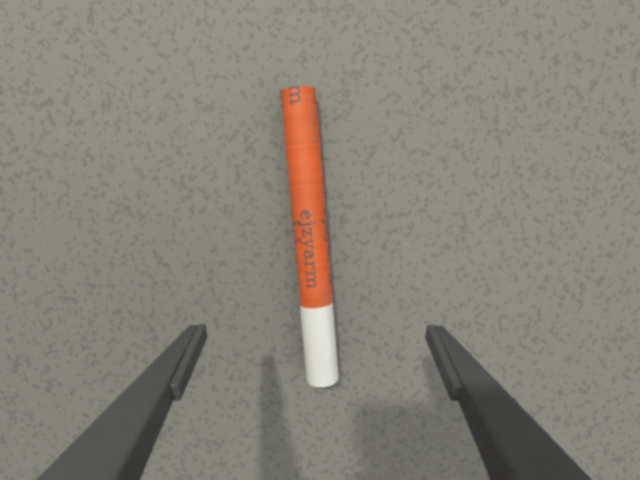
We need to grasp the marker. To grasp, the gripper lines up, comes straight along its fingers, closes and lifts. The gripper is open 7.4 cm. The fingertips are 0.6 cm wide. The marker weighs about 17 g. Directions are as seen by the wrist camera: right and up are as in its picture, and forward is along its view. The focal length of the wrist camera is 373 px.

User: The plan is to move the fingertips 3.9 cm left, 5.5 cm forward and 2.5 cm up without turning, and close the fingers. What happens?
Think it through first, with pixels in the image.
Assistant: Open fingertips: (161, 251) and (313, 251)
Their height above the table: 0.6 cm
Way in: a finger hits the marker at (314, 266).
Answer: A finger hits the marker on the way in.
